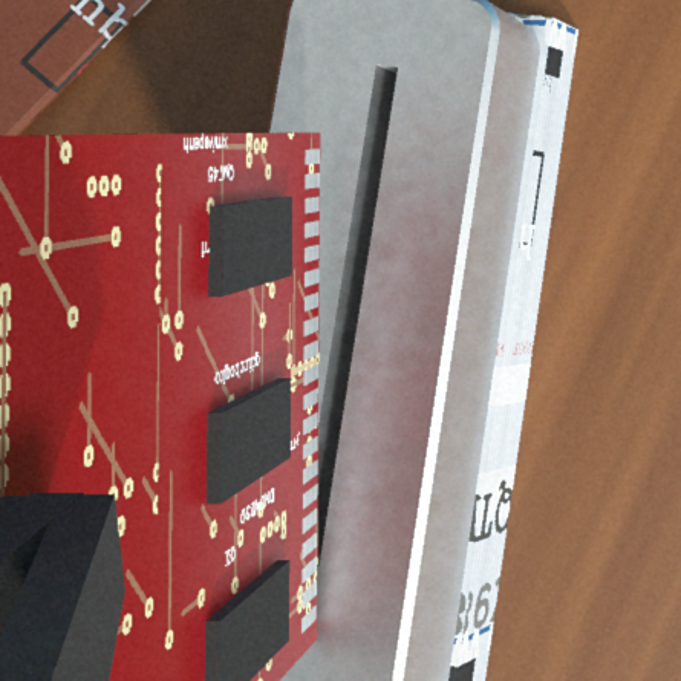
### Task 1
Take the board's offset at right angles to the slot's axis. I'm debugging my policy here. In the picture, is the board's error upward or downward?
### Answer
Downward
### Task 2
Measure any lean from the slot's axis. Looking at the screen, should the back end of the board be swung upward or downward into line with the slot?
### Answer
upward
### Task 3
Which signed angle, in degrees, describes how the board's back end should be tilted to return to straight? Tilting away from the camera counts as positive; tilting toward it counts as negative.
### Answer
+6°
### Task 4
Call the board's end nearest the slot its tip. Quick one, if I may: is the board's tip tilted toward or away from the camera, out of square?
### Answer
Away
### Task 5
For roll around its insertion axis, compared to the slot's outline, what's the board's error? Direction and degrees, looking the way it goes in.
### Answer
Counterclockwise 7°
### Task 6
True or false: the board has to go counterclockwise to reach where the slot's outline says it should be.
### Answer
False.
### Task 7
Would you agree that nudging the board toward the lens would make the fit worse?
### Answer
No
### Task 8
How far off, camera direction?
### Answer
2.4 mm too far from the camera.
